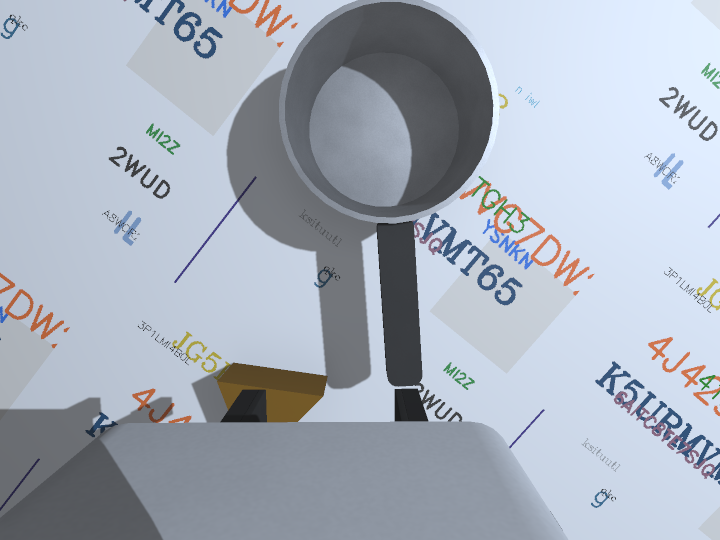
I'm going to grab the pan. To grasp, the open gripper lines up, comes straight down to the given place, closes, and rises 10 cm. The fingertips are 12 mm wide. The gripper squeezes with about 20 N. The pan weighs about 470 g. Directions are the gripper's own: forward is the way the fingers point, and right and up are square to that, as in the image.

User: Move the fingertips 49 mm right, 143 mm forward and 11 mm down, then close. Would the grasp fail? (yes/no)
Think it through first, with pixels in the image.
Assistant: Open fingertips: [390, 327] and [453, 327]
Their height above the table: 44 mm
Way in: a finger hits the pan at [391, 323].
Answer: yes

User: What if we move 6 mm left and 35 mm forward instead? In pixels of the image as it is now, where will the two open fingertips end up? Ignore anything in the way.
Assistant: [270, 368] and [372, 368]

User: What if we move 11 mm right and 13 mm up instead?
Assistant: [301, 365] and [429, 365]

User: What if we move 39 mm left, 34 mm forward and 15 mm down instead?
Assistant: [188, 406] and [289, 405]

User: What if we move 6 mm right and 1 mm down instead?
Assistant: [286, 409] and [413, 408]

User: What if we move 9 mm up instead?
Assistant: [265, 380] and [394, 379]

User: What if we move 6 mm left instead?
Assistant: [247, 407] and [375, 406]

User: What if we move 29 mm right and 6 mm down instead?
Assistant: [357, 425] and [484, 424]

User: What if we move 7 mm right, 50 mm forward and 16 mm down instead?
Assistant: [308, 391] and [400, 391]
